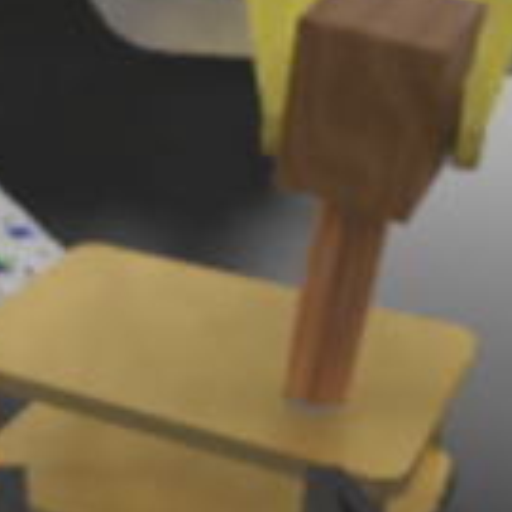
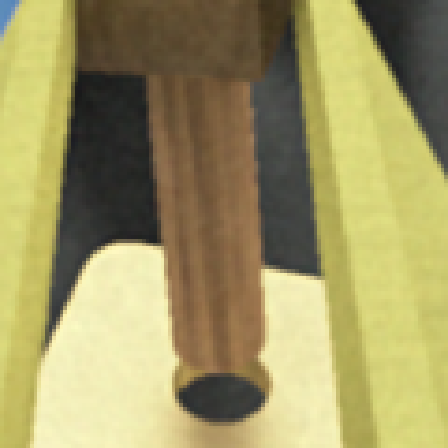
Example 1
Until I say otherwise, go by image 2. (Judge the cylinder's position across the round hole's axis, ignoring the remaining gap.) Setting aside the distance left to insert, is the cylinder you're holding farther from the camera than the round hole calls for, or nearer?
Farther

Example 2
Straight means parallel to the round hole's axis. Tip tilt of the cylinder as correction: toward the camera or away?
As correction, the tip should be tilted 7° away from the camera.

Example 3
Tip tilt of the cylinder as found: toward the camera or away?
As found, the tip is tilted 7° toward the camera.

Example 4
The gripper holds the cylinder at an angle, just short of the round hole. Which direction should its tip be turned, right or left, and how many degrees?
Left, 5 degrees

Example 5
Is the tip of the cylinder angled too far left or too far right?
Too far right
